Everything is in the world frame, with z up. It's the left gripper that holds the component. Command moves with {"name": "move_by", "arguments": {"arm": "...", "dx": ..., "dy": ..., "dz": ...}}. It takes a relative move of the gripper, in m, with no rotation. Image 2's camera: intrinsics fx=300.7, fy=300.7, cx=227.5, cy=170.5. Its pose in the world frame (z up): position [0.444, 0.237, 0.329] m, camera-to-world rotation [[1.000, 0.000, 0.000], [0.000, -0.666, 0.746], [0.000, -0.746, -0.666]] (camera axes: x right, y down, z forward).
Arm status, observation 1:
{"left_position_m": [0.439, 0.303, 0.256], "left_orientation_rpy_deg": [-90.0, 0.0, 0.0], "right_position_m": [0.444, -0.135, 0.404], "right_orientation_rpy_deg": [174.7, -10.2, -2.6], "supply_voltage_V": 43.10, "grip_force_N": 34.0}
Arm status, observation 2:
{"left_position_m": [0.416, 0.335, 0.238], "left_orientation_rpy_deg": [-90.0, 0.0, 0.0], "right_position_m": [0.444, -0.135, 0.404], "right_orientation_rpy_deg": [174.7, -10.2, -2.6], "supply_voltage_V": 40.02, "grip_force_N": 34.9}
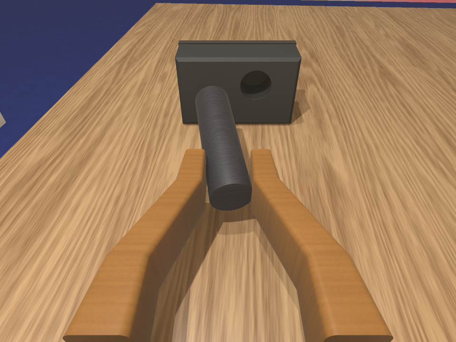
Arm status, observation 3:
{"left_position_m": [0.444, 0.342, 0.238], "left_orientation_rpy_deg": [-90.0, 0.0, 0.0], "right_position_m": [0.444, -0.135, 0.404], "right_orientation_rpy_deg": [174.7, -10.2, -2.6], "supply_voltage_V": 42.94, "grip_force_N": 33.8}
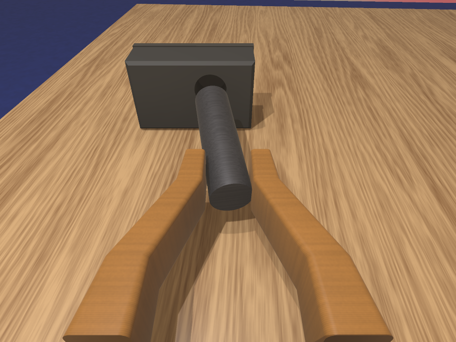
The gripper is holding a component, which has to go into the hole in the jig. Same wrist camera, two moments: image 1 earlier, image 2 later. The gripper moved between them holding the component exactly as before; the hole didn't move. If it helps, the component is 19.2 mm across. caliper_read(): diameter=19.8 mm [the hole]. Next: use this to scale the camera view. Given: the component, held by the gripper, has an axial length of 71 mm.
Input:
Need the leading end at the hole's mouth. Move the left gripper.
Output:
{"name": "move_by", "arguments": {"arm": "left", "dx": -0.001, "dy": 0.013, "dz": 0.000}}
